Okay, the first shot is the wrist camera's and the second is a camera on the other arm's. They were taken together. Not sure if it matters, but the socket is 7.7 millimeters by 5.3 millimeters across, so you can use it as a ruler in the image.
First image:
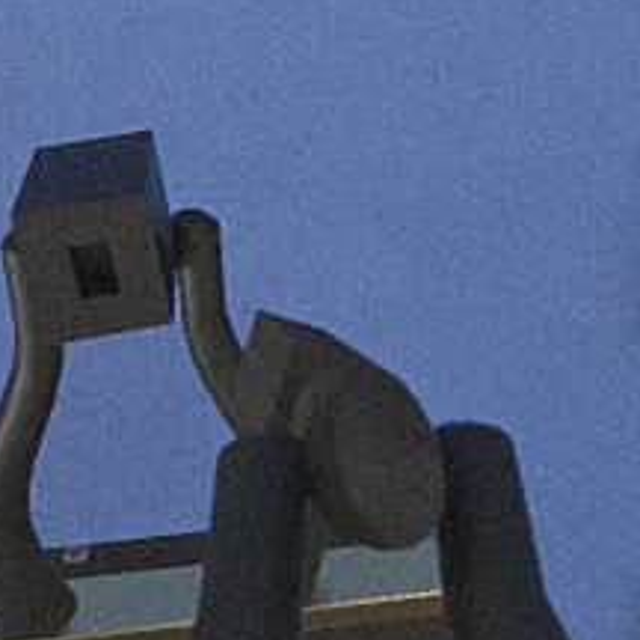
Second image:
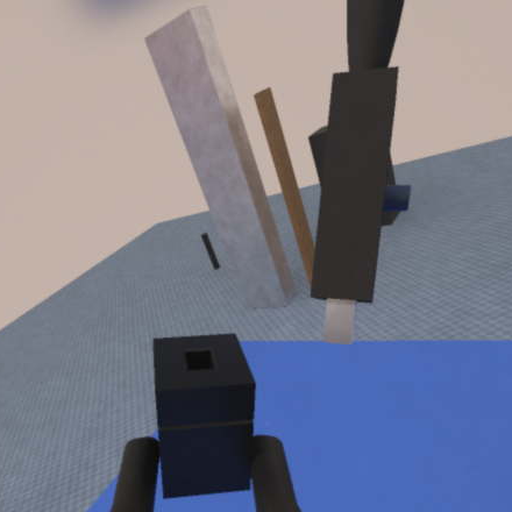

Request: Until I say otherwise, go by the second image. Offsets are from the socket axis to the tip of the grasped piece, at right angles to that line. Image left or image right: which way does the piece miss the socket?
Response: Image right
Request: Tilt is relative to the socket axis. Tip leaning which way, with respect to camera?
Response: Toward the camera.
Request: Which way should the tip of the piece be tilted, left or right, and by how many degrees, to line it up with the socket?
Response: Right, 2 degrees
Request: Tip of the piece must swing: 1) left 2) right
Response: 2
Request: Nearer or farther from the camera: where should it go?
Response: farther
